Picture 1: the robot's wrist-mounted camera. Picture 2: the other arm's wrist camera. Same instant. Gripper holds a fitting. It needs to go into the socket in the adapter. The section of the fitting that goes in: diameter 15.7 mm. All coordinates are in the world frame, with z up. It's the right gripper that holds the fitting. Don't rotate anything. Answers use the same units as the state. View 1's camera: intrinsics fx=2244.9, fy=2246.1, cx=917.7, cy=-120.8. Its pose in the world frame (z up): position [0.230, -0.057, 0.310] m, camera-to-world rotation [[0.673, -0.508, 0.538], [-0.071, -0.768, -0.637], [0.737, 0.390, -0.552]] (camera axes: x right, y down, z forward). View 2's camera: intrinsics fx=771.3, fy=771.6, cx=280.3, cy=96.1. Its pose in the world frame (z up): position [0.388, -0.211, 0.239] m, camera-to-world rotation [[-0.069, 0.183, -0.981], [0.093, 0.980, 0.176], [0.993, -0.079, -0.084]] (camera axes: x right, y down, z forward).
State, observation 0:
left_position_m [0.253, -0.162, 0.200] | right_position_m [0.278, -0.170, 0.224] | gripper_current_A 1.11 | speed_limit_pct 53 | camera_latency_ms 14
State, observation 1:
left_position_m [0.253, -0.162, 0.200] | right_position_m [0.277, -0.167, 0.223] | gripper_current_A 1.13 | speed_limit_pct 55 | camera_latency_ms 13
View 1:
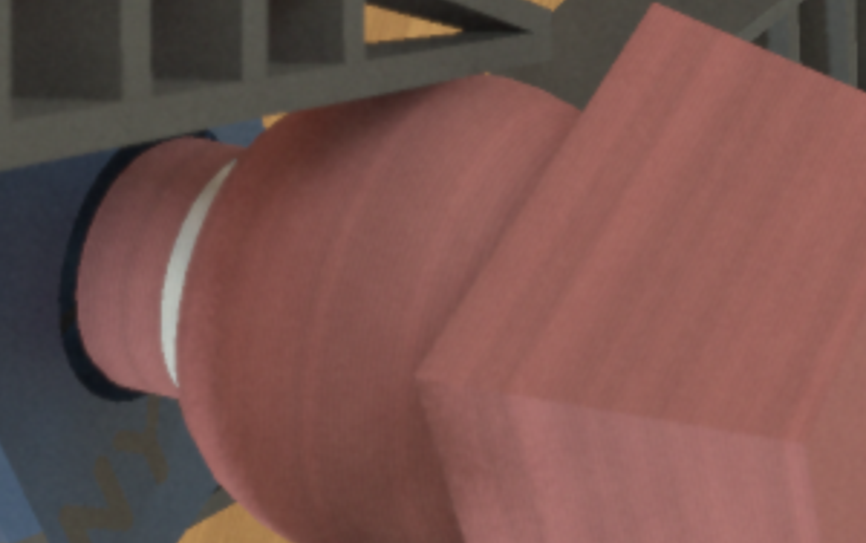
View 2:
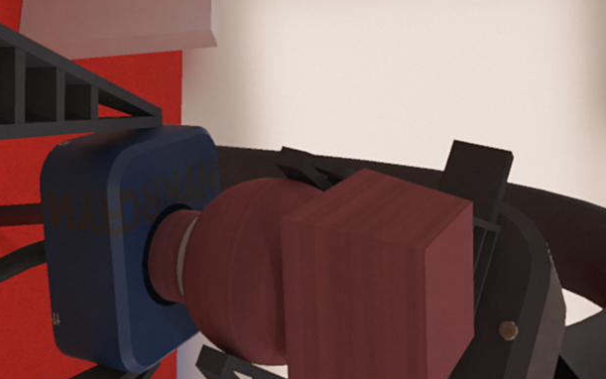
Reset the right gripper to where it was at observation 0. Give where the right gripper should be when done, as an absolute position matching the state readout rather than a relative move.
[0.278, -0.170, 0.224]
